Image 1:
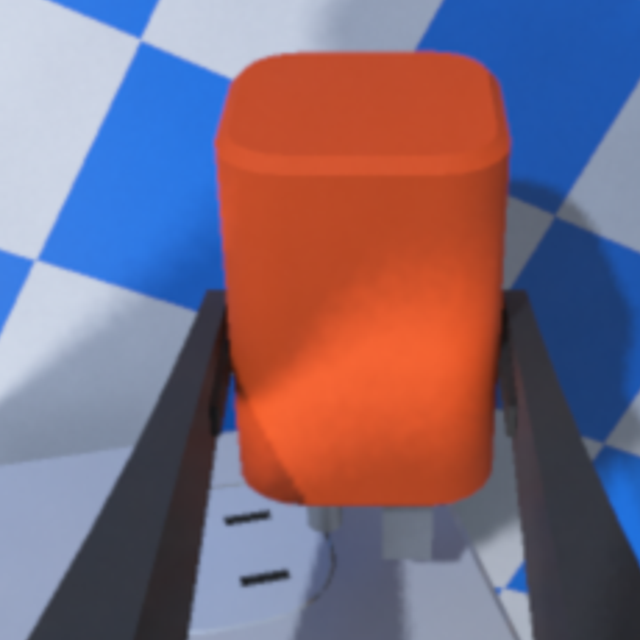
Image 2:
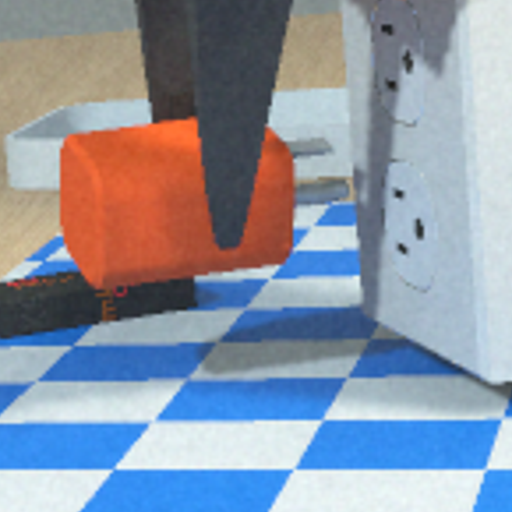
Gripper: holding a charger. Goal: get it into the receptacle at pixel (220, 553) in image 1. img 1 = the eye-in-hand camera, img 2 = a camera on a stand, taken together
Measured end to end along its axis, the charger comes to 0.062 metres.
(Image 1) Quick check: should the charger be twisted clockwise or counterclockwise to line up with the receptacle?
counterclockwise

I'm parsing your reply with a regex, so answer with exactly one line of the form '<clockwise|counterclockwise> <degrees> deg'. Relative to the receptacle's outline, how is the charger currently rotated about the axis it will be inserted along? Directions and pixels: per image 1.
clockwise 16.3 deg

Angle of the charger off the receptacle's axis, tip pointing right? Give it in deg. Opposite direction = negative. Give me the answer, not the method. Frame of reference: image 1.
+2.1

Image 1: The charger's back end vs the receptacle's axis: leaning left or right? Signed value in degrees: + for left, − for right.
+2.1

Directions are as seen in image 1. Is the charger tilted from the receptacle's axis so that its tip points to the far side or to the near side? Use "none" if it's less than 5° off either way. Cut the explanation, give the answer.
none

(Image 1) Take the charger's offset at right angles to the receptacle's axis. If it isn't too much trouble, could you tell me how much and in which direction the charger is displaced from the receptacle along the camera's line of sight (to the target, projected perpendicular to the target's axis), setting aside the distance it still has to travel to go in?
5 mm toward the camera

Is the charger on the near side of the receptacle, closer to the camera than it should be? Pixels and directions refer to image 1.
Yes
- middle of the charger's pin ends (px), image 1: x=368, y=523
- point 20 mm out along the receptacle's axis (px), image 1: x=215, y=439
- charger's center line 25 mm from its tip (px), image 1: x=366, y=372
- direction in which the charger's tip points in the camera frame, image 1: [0.00, 0.85, 0.52]
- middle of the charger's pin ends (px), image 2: x=336, y=178
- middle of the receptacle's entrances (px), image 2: x=409, y=224
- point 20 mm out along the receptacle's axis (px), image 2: x=322, y=236
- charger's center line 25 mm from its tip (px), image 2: x=232, y=192
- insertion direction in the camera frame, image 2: [0.99, -0.13, 0.05]
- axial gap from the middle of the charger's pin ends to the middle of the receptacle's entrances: 9 mm
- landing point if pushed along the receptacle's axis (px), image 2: x=375, y=173
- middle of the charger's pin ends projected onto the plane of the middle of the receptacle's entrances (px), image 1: x=366, y=575

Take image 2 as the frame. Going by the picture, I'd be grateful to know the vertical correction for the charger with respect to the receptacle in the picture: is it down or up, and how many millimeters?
Down, 13 mm

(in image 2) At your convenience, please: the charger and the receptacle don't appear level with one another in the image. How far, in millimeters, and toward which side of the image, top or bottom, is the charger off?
Toward the top, 13 mm
